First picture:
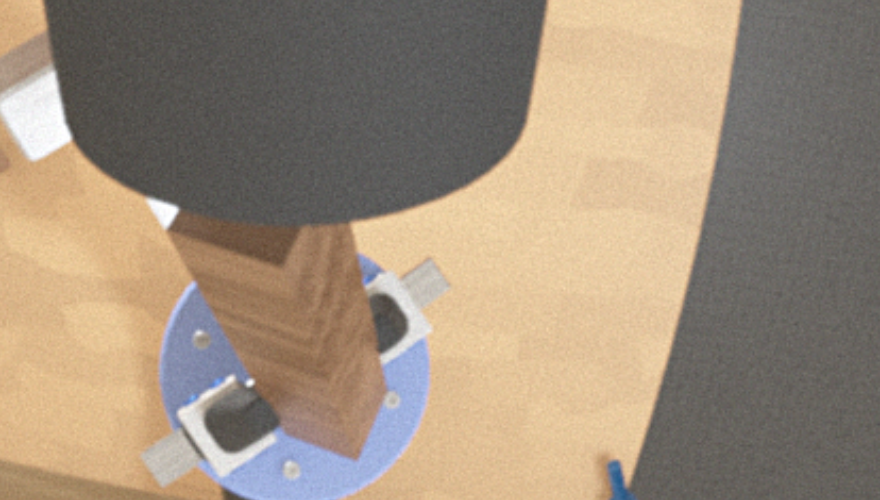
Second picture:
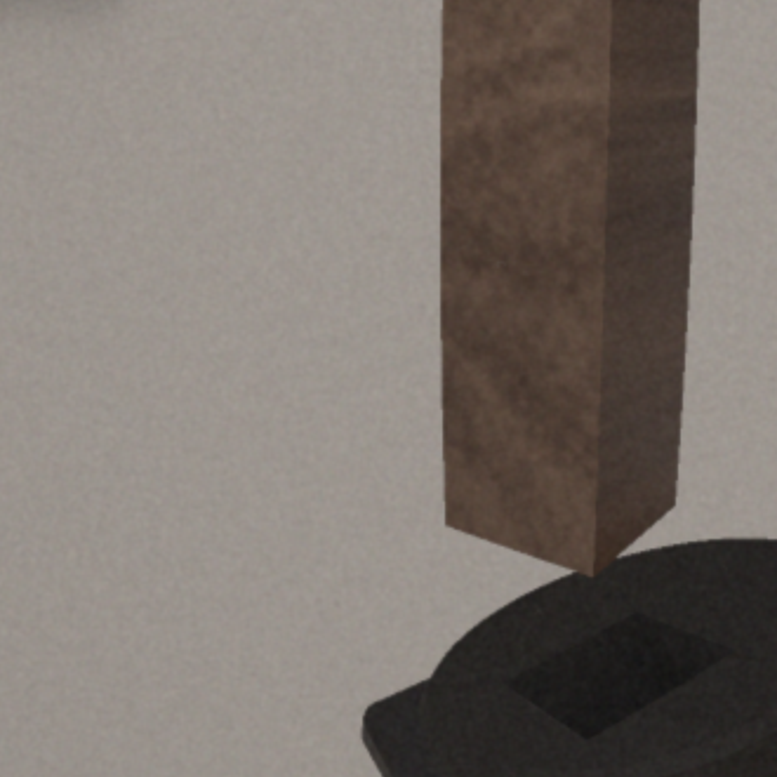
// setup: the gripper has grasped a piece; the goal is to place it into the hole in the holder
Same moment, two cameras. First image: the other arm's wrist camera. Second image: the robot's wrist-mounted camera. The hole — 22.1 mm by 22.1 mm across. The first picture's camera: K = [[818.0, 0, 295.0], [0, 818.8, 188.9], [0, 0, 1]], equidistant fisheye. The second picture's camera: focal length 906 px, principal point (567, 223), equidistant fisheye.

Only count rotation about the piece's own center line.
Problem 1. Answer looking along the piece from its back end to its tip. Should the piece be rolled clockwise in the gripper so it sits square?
no
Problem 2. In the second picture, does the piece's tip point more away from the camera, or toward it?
away
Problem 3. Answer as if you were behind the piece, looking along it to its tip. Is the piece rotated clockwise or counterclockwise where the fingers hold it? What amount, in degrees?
clockwise, 31.7 deg
